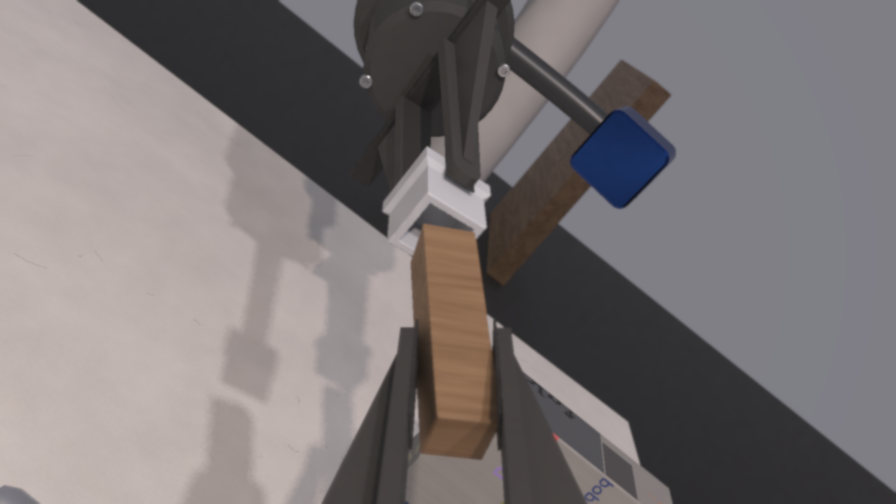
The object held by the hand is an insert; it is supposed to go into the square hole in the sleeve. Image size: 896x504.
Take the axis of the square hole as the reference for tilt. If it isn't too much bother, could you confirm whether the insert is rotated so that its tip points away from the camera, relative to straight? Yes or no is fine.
No

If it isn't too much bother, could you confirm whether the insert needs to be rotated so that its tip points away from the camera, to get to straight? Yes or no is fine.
Yes

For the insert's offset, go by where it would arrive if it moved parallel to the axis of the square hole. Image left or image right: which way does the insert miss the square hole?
Image right

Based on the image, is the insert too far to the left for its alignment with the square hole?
No

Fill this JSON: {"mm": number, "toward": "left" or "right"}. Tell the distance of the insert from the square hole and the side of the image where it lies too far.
{"mm": 1, "toward": "right"}

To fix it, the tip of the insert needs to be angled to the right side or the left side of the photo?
It needs to be angled to the right side.

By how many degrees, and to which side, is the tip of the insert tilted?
3° to the left

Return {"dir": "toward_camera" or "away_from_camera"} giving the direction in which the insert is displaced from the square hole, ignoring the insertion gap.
{"dir": "toward_camera"}

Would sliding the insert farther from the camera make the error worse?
No

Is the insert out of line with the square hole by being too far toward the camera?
Yes

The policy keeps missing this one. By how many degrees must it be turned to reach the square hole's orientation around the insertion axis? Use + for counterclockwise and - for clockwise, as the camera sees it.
-21°

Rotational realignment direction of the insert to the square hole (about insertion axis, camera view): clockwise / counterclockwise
clockwise

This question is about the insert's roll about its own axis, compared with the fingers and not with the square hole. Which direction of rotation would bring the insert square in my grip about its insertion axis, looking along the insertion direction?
Counterclockwise

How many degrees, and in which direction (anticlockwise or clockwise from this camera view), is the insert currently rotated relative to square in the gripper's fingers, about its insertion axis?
16°, clockwise

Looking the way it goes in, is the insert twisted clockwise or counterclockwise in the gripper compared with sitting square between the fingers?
It's twisted clockwise in the gripper.
